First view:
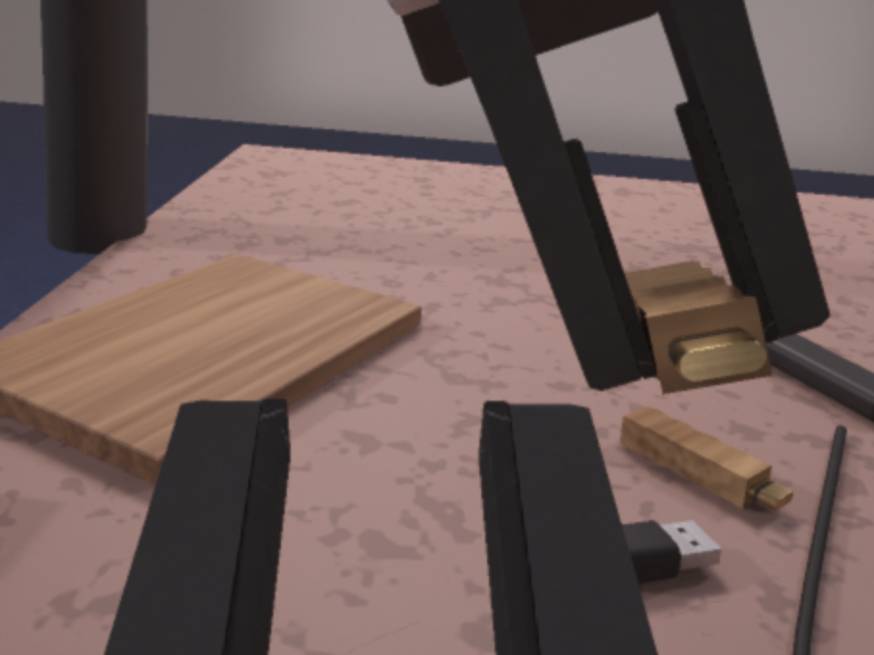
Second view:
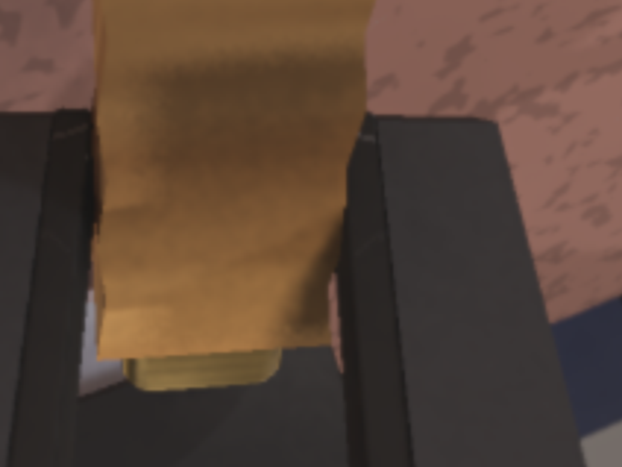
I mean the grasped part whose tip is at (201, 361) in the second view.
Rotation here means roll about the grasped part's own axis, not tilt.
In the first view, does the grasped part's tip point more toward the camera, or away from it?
toward
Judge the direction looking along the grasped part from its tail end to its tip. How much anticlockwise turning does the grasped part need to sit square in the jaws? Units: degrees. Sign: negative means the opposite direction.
-6.2
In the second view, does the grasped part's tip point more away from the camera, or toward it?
away
